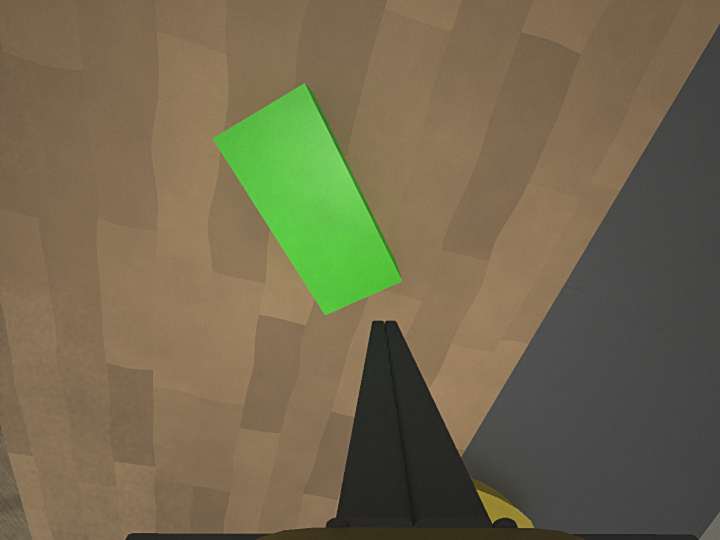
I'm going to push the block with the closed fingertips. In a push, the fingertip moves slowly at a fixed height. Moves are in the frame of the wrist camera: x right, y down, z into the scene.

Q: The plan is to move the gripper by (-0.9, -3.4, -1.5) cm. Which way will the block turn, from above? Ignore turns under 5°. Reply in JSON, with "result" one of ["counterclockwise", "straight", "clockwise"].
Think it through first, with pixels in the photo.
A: The push goes from (383, 328) to (366, 261).
In the photo, it goes mostly up.
The center of mass is at (319, 210).
The push's line passes right of the center of mass.
Pushing up, right of the center of mass, turns it counterclockwise.
Answer: {"result": "counterclockwise"}
